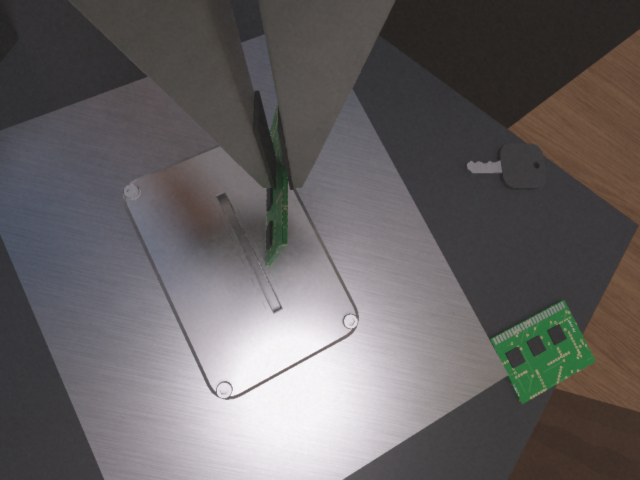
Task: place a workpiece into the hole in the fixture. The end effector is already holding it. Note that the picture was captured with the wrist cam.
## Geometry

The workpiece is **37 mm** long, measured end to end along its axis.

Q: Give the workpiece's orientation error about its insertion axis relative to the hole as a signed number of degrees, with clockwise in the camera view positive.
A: 27.0°
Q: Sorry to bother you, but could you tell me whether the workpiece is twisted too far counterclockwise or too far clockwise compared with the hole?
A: Clockwise
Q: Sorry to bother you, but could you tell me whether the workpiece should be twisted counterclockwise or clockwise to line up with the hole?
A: Counterclockwise
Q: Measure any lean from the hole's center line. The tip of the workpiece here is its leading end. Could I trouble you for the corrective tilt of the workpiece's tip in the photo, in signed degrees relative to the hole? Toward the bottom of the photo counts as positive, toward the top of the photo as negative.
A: -4.0°
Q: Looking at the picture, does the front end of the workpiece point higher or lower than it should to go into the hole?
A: lower
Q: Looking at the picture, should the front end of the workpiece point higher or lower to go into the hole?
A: higher
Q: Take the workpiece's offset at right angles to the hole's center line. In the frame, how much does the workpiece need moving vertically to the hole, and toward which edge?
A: 17.7 mm, toward the bottom edge
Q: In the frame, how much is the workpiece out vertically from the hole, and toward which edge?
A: 17.7 mm, toward the top edge
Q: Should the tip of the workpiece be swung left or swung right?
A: It should be swung right.
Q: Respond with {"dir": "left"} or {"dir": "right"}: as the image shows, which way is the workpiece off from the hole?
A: {"dir": "right"}
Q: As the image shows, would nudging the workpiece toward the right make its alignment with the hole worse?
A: Yes
